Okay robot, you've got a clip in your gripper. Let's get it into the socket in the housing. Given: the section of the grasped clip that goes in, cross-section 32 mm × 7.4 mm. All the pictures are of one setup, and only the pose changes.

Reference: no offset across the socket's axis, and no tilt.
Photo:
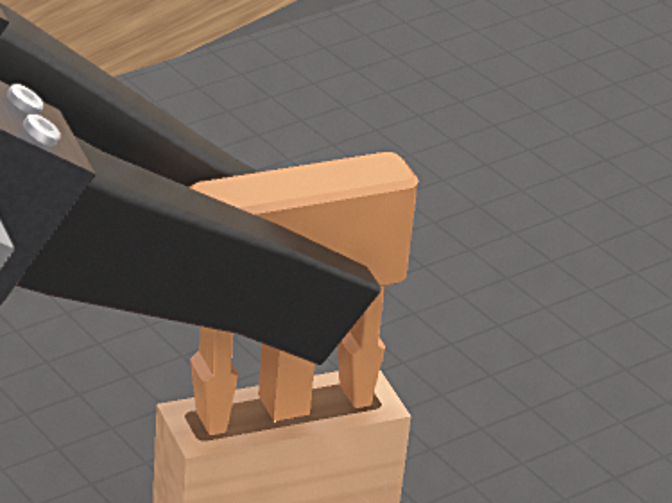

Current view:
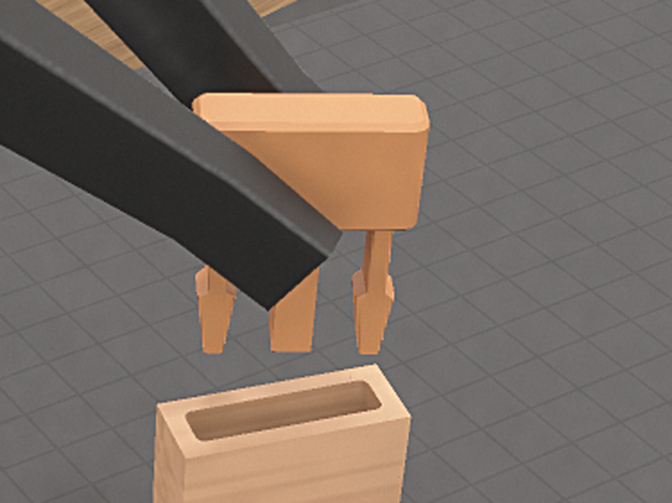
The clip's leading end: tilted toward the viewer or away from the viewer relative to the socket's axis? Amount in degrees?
0 degrees
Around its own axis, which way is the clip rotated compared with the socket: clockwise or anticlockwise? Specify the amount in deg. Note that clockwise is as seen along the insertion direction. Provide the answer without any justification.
17 degrees clockwise
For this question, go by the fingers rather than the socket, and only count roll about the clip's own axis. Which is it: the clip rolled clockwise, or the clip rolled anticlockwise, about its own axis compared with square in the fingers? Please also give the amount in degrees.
21 degrees anticlockwise
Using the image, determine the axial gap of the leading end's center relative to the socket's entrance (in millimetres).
10.6
